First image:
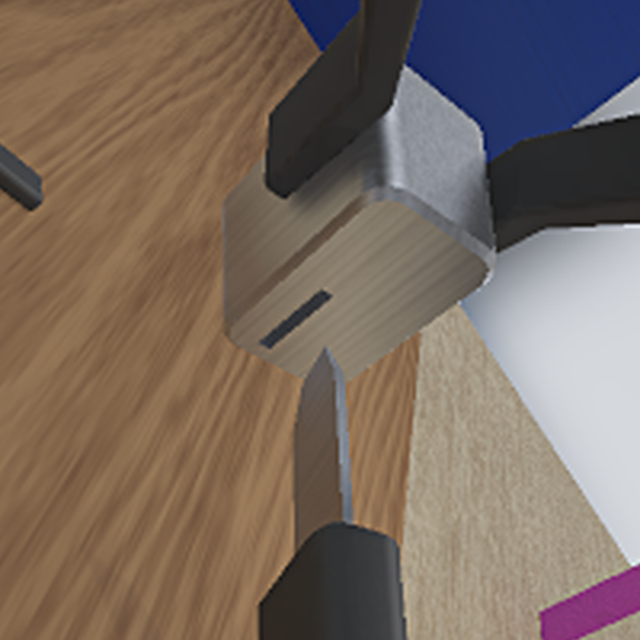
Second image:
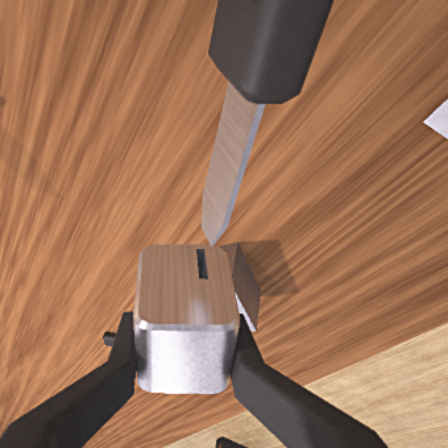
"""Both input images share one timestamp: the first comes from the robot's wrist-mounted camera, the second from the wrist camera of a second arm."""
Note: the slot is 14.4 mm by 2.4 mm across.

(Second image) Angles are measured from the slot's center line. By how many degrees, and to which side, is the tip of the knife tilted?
8° to the left
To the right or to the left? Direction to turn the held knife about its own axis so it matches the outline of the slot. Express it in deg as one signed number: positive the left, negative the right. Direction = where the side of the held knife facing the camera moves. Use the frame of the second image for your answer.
16
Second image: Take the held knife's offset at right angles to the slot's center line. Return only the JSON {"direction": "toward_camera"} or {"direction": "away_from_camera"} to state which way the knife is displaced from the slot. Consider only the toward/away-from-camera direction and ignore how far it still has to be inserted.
{"direction": "toward_camera"}
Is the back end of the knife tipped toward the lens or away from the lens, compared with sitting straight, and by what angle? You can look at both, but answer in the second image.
Toward the lens, 7°
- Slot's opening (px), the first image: x=294, y=320
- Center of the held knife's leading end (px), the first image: x=315, y=366
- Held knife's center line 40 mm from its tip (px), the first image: x=325, y=601
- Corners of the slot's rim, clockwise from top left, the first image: x=257, y=343, x=321, y=289, x=333, y=296, x=269, y=349
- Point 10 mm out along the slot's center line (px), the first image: x=296, y=377
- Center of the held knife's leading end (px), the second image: x=207, y=236
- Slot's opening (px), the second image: x=202, y=263
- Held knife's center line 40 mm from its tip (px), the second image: x=256, y=52
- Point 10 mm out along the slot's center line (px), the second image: x=204, y=230
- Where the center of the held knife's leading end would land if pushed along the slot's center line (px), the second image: x=203, y=272
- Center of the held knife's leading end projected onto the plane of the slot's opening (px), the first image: x=312, y=303
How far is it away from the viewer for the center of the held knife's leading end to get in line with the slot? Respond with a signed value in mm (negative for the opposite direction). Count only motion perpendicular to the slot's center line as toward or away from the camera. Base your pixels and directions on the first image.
3.3
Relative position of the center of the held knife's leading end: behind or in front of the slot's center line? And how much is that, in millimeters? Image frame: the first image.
In front, 3.3 mm
